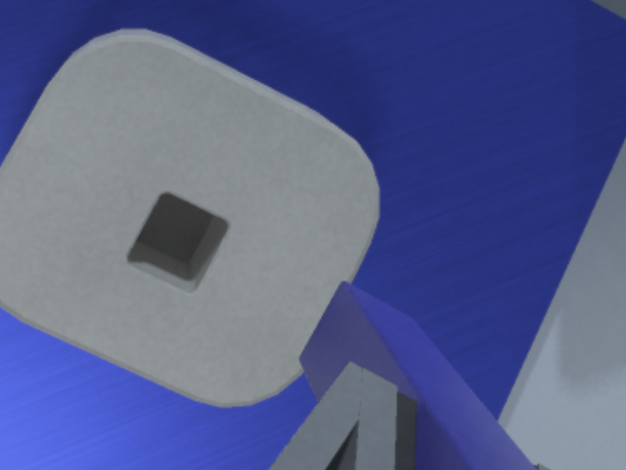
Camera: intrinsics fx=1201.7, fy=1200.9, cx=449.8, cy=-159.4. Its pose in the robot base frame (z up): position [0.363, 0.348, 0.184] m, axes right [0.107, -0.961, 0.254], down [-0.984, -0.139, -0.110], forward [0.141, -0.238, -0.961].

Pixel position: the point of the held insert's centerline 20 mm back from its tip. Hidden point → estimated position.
(401, 411)
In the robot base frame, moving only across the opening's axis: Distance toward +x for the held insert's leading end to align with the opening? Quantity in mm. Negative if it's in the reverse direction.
0.2
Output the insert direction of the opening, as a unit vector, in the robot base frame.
[0.00, 0.00, -1.00]
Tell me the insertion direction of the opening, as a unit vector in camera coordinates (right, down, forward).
[-0.25, 0.11, 0.96]
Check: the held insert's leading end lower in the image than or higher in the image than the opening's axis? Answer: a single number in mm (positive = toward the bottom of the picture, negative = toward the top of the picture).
2.0
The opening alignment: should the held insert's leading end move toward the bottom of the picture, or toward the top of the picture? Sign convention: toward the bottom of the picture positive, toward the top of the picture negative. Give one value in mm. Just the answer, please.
-2.0
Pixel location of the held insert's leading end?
(357, 340)
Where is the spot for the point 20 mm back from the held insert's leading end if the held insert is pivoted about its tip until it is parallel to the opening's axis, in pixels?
(401, 411)
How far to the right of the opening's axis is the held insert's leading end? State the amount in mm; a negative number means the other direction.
15.6
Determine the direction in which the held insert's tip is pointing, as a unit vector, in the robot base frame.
[0.00, 0.00, -1.00]
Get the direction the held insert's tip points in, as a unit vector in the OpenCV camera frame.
[-0.25, 0.11, 0.96]
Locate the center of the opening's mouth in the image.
(178, 243)
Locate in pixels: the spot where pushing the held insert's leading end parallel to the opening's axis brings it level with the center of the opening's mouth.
(302, 252)
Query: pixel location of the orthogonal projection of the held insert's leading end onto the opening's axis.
(193, 330)
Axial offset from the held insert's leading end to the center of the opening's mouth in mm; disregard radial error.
Can't tell exactly when looking along the axis: roughly 27 to 44 mm. A look from the side would settle it.
